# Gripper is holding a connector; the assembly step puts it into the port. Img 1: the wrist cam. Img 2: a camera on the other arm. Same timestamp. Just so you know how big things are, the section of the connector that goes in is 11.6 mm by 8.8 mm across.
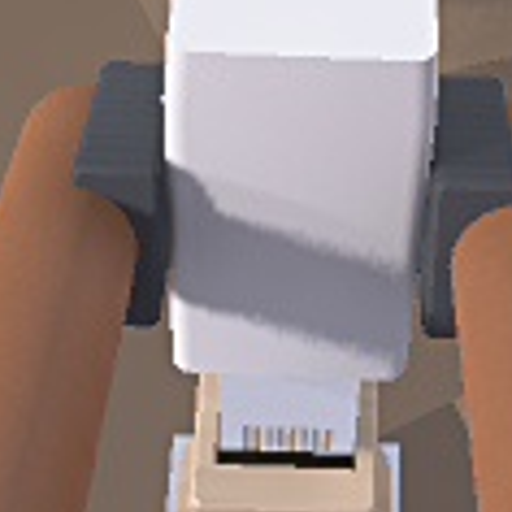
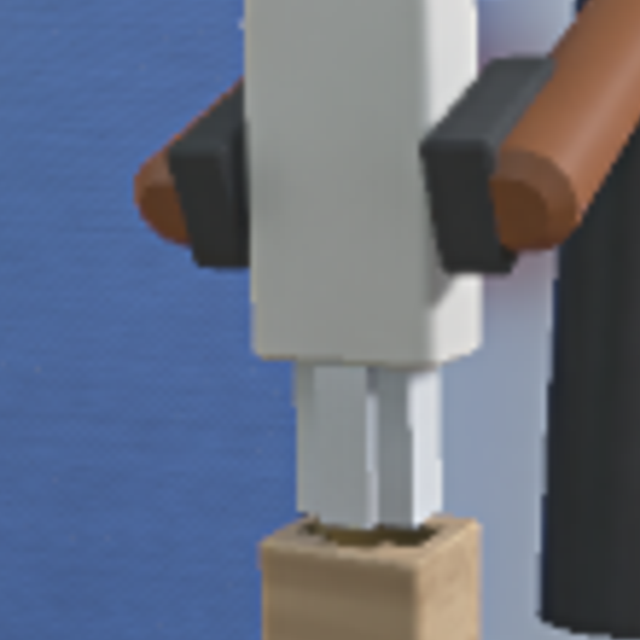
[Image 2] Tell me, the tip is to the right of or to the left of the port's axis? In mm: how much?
0.0 mm
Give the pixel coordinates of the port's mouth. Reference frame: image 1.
(286, 430)
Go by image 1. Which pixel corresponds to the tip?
(287, 419)
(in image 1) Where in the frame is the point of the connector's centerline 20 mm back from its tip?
(293, 281)
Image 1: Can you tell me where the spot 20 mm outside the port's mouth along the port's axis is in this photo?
(292, 294)
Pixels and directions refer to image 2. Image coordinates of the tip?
(369, 513)
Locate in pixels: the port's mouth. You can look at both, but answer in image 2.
(370, 529)
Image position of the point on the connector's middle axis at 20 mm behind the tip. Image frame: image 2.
(365, 301)
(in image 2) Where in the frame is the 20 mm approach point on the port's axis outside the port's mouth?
(365, 318)
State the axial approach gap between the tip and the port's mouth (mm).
1.6 mm
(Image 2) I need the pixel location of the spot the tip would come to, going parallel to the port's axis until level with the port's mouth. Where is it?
(370, 529)
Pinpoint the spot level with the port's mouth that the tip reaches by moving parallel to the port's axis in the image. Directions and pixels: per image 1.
(286, 430)
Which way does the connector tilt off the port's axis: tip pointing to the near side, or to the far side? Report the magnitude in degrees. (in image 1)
0 degrees
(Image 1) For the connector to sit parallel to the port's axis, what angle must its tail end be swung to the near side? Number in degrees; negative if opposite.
0
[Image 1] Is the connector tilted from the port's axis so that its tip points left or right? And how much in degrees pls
0 degrees
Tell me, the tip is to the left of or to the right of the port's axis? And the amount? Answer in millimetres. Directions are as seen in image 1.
0.0 mm
